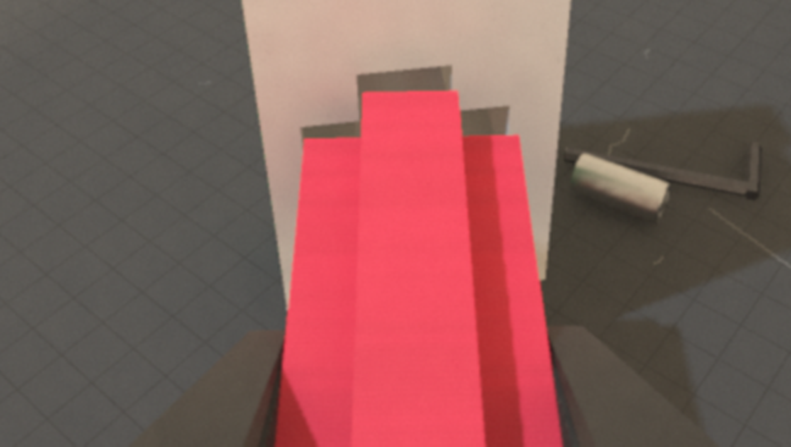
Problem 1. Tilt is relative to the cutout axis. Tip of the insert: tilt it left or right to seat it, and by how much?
Left by 7°

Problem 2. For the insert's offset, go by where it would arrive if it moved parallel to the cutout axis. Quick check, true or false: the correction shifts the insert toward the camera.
False

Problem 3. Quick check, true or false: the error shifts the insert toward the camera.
True

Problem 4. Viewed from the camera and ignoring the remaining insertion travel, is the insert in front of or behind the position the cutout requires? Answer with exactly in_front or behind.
in_front

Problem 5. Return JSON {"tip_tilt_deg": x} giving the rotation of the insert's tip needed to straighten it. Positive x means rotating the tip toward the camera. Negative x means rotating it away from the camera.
{"tip_tilt_deg": -3}

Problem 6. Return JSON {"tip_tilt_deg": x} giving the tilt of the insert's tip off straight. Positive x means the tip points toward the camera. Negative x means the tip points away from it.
{"tip_tilt_deg": 3}
